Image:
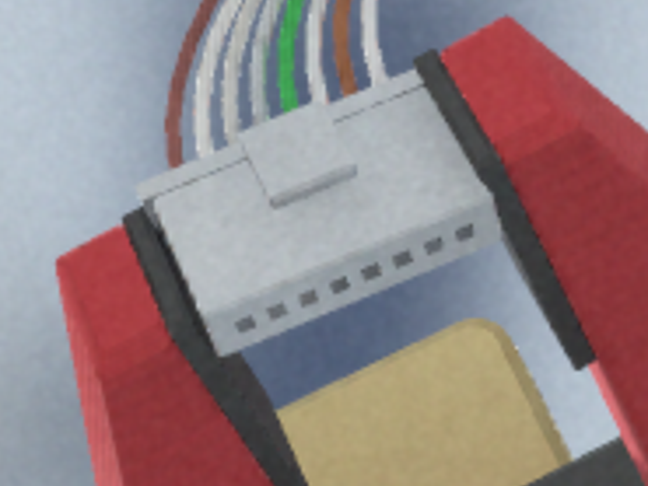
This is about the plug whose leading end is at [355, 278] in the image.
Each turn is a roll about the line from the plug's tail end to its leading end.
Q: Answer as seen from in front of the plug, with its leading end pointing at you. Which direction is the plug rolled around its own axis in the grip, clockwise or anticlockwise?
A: clockwise
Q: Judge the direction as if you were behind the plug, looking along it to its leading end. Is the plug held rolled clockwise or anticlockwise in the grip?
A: anticlockwise
